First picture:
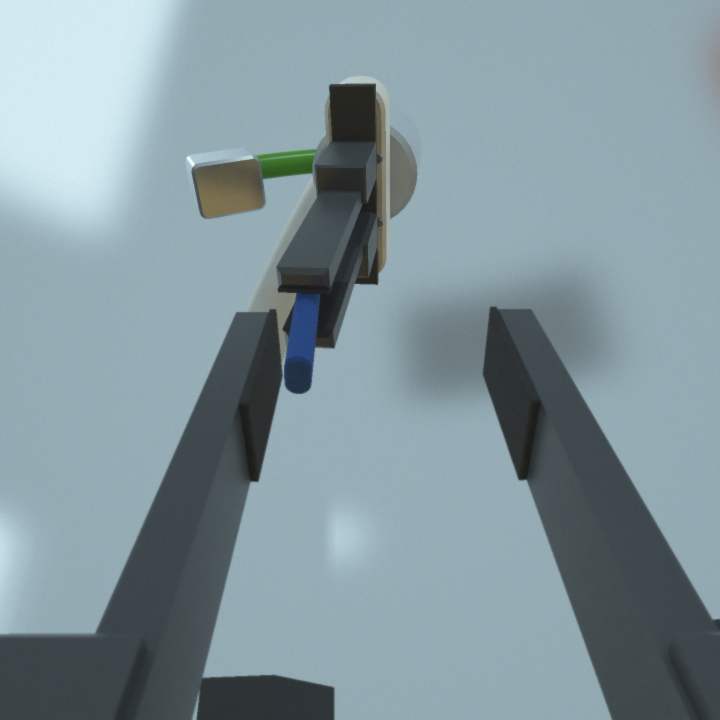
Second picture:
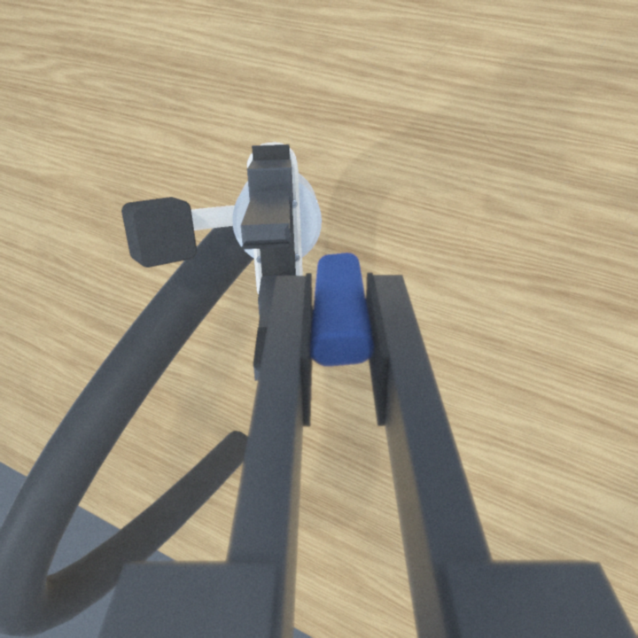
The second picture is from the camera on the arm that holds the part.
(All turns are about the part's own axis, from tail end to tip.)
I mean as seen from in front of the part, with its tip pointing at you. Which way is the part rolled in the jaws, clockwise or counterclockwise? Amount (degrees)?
clockwise, 5 deg
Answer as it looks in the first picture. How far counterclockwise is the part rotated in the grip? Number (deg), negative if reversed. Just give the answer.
-5
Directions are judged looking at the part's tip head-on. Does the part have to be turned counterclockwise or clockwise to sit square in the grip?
counterclockwise
